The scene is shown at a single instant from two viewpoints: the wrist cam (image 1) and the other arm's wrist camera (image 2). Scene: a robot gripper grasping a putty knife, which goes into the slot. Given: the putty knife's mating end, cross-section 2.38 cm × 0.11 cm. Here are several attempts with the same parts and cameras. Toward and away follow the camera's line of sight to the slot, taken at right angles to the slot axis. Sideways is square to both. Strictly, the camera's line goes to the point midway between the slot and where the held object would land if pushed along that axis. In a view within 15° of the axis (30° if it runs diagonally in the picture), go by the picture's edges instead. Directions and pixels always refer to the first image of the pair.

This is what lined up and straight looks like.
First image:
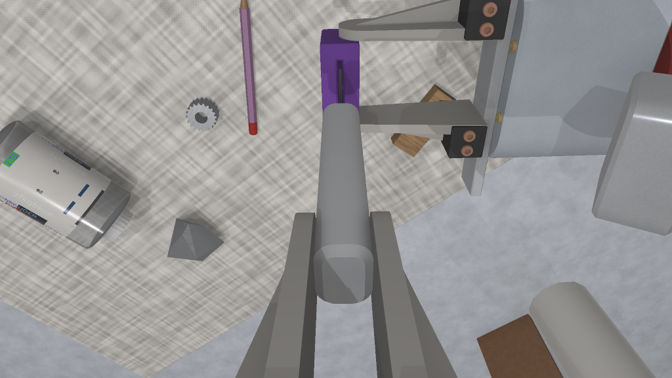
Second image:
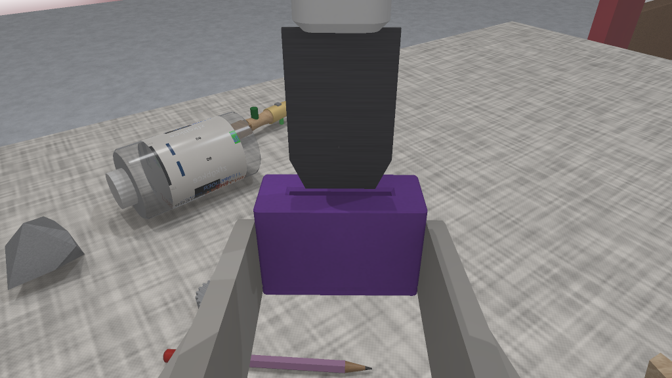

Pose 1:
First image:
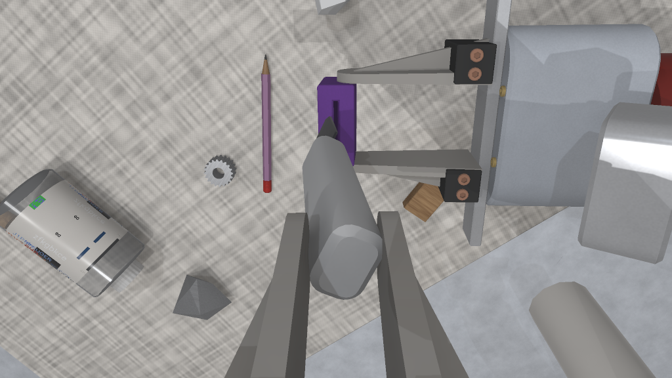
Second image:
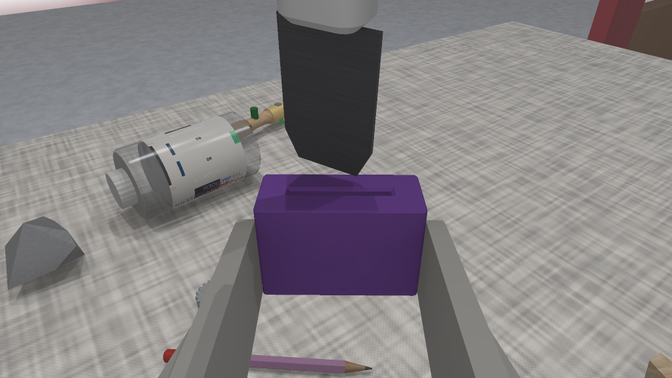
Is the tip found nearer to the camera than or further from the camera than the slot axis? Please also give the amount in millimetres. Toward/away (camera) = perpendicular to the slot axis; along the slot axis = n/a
Further, 6.3 mm
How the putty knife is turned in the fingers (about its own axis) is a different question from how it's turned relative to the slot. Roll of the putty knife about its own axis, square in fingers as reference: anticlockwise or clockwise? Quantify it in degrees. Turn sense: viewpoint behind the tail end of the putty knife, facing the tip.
Clockwise, 27°
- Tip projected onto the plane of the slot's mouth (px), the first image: (318, 134)

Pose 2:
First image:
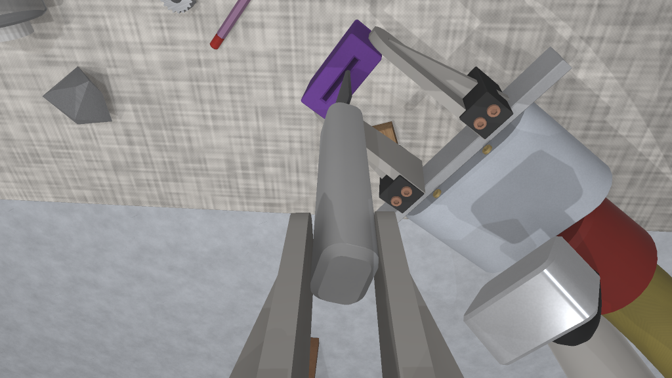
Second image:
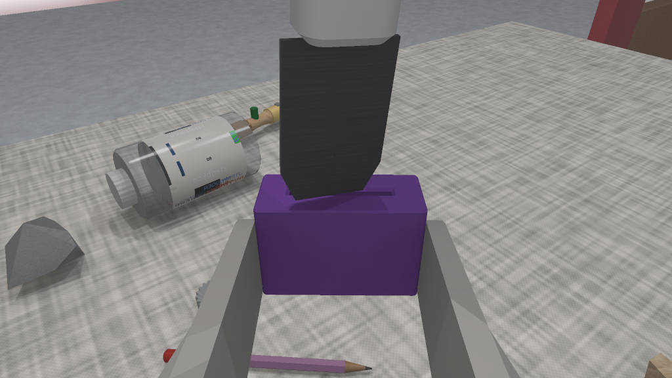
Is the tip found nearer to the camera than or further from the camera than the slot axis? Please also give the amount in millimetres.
Further, 3.3 mm
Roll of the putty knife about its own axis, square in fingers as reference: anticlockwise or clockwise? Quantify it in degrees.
Clockwise, 18°
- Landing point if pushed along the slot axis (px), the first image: (340, 88)

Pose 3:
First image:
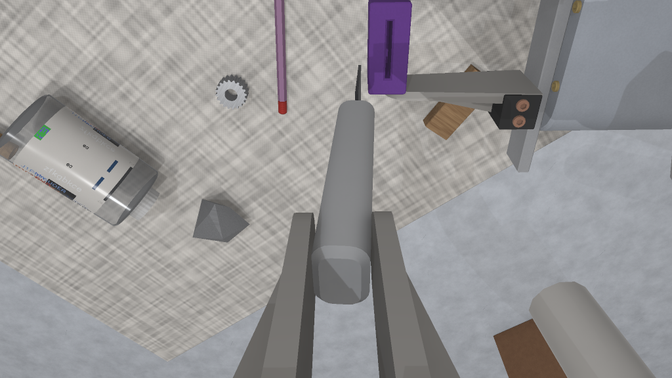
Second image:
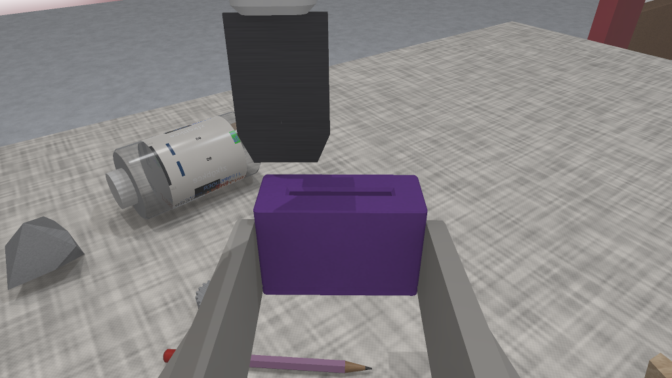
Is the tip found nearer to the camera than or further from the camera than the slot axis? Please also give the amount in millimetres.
Further, 13.0 mm
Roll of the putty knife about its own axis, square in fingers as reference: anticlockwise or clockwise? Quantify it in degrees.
0°
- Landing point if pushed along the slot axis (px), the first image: (360, 83)
